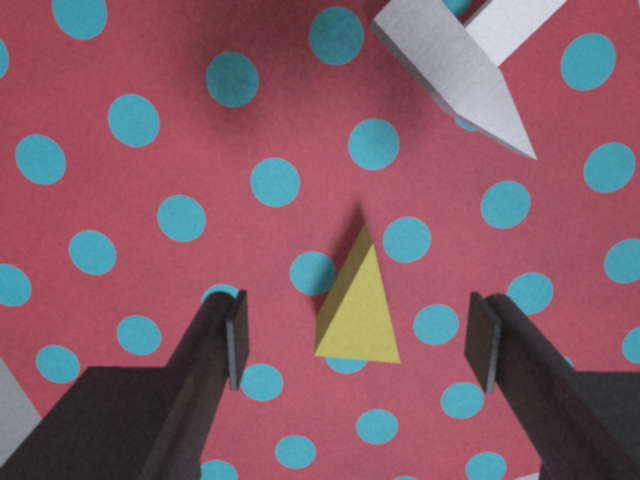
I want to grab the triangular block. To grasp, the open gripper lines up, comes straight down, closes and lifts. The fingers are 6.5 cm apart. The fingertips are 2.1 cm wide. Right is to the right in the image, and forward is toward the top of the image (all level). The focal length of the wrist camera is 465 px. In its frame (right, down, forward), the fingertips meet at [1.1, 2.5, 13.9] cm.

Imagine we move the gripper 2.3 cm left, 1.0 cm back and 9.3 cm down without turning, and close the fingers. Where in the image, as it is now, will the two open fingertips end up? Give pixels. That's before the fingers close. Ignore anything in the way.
[233, 252] and [363, 253]

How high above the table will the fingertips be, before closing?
2.5 cm

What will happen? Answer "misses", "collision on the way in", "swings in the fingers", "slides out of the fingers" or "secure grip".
collision on the way in
